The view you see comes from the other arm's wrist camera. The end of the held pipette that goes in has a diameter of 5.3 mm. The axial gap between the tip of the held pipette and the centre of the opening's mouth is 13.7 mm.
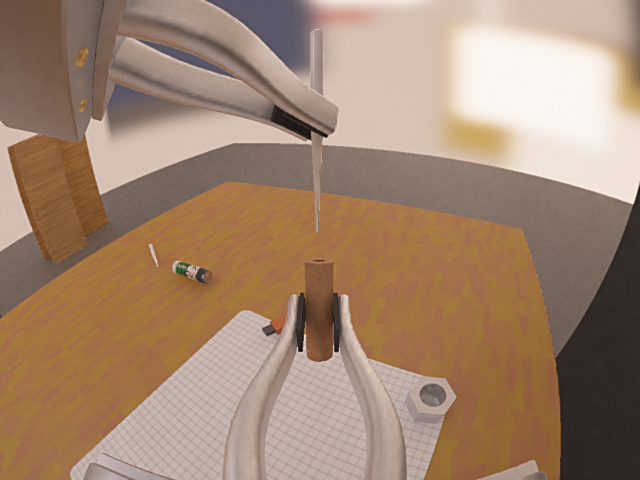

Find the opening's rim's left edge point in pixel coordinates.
x=312, y=260

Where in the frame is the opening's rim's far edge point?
x=318, y=259

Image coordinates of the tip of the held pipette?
x=317, y=232

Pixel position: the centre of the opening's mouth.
x=318, y=260

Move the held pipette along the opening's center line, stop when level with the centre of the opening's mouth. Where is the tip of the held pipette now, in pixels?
x=317, y=263

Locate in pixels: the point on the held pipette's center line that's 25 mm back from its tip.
x=317, y=175

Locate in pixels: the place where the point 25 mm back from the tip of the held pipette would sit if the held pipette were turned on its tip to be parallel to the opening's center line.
x=317, y=175

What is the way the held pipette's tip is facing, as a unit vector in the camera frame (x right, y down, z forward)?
[0.01, 0.99, 0.11]

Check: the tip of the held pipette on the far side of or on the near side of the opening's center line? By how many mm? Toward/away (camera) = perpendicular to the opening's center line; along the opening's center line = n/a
Can't tell exactly from this view: probably between 11.0 mm to the near side and 0.0 mm. I'd look again from closer, or from another side.
